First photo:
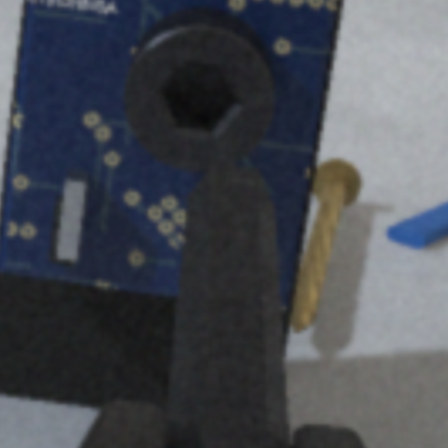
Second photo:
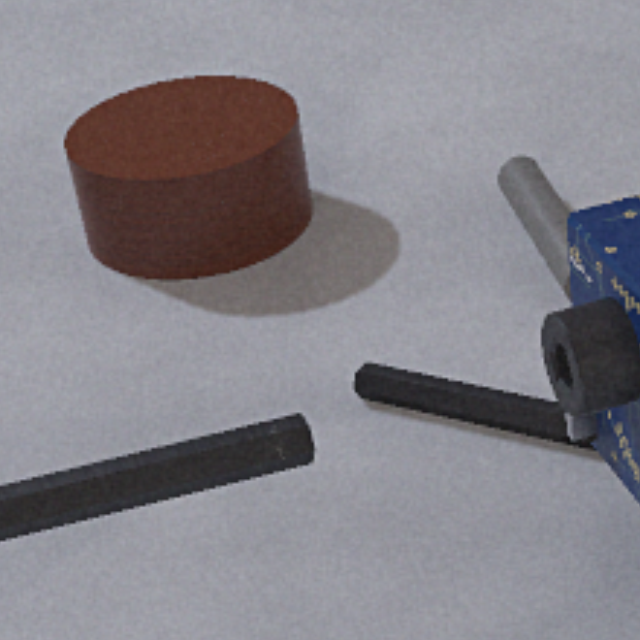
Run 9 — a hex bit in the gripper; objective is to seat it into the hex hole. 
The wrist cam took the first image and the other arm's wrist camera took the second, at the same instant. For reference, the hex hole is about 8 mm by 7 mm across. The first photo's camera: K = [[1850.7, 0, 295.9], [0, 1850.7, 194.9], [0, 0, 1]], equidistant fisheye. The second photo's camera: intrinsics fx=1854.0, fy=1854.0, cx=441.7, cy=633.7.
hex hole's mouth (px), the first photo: [199, 100]
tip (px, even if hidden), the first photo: [231, 200]
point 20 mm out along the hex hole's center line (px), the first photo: [194, 152]
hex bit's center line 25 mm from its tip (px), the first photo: [229, 292]
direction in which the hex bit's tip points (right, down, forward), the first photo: [-0.03, -0.27, 0.96]
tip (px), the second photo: [308, 437]
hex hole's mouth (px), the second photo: [560, 366]
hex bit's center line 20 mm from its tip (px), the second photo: [175, 470]
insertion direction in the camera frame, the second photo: [0.94, -0.29, 0.21]
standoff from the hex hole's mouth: 0.0410 m
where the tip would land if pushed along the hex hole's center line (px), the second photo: [569, 364]
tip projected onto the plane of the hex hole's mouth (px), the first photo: [234, 84]
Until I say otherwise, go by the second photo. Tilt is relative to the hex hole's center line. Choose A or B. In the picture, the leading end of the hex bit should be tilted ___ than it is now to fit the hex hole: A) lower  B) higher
B
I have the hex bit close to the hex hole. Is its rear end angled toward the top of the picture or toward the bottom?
Top
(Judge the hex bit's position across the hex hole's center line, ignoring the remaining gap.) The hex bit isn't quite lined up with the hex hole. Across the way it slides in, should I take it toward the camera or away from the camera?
away
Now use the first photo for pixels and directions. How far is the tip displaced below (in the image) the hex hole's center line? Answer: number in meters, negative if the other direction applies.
-0.0017
